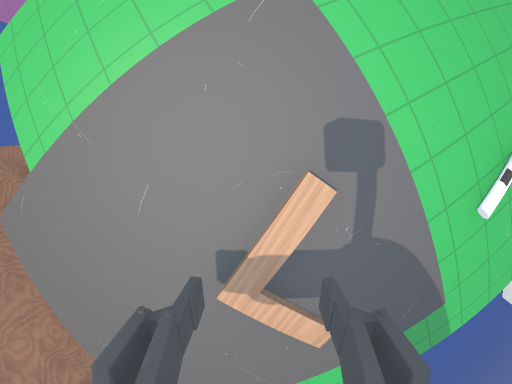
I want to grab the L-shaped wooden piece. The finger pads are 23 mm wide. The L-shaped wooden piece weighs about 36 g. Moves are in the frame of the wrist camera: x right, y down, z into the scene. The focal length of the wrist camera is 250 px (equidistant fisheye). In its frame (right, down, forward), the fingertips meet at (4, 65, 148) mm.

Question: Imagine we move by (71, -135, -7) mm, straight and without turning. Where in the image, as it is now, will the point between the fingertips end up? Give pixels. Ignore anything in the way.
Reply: (370, 83)

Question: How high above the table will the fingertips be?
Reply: 30 mm

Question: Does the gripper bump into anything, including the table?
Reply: No
